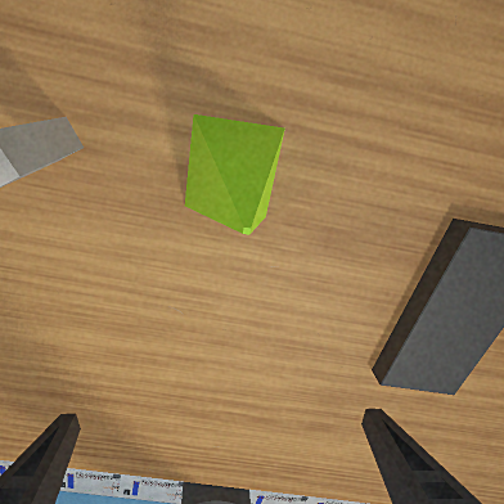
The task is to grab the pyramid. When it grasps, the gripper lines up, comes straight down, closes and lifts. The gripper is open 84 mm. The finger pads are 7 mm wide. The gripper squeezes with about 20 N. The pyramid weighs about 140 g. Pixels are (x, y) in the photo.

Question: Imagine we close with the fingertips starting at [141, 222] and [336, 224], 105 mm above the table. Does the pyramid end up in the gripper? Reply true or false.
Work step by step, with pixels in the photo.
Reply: Way in: clear.
The fingers overlap it by 16 mm from their tips.
Width at the pads: 10 mm
Once gripped, the pads press on it about 15° from head-on.
Weight: about 140 g
Center of mass: [234, 179], 2 mm horizontally from the middle of where it's gripped
The pads can hold that.
Answer: true
